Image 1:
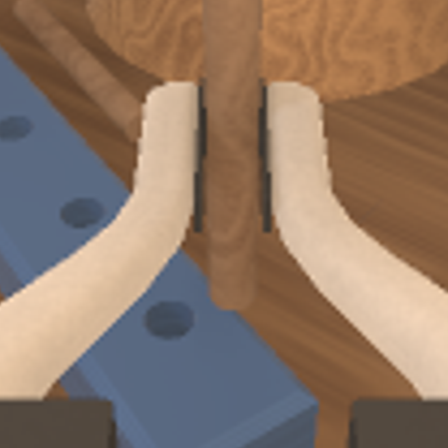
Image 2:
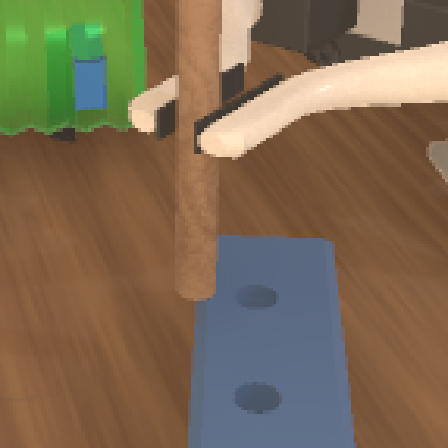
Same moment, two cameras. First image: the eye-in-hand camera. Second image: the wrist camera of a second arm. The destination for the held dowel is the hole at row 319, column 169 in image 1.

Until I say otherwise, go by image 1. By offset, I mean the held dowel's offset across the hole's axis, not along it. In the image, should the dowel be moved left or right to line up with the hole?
Left

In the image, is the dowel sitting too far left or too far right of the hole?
Right

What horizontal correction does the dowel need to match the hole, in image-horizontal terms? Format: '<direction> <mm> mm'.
left 7.9 mm

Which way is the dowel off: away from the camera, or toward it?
away

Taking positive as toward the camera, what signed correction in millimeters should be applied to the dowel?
+3.6 mm
